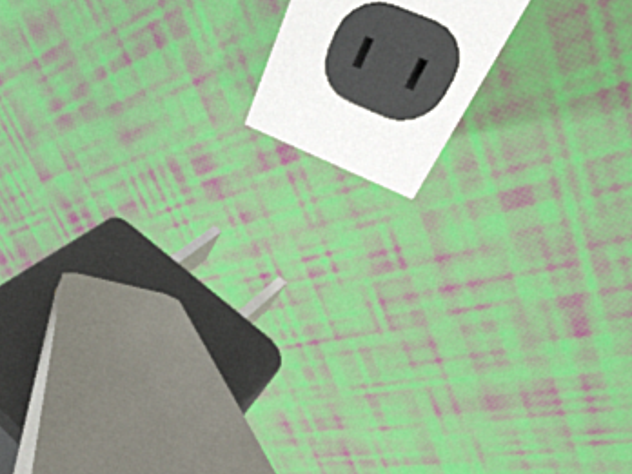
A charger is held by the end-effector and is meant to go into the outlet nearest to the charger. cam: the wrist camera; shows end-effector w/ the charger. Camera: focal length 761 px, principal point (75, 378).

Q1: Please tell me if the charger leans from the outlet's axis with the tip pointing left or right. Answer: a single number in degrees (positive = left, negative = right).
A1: -10
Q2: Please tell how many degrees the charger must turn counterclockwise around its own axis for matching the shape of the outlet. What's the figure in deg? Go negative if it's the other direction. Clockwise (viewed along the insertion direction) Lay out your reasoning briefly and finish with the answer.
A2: Across its tip, its midline runs from (207, 239) to (278, 295)
Matched to the outlet, that would run from (206, 243) to (281, 291)
So it's rolled about 7° clockwise
Answer: 7
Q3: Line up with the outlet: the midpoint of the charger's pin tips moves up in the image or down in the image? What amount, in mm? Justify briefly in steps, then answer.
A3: Tip at (242, 266), outlet at (389, 63)
Gap along the axis ≈ 87.5 mm
Pushed straight in, it lands at (382, 89)
Its miss has a component of 26.7 px down in the image
Scale that way ≈ 4.62 px/mm
Offset = 26.7 / 4.62 = 5.8 mm
Answer: up, 5.8 mm
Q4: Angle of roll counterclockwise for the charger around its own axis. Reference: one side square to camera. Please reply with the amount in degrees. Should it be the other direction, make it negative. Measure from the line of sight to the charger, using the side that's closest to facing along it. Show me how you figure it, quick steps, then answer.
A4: Across its tip, its midline runs from (207, 239) to (278, 295)
Square to the camera, that would run from (214, 231) to (271, 302)
So it's rolled about 16° counterclockwise
Answer: 16
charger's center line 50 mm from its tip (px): (17, 446)
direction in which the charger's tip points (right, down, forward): [0.66, -0.51, 0.56]
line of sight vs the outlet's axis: 19°
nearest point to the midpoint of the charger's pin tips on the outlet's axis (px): (248, 234)
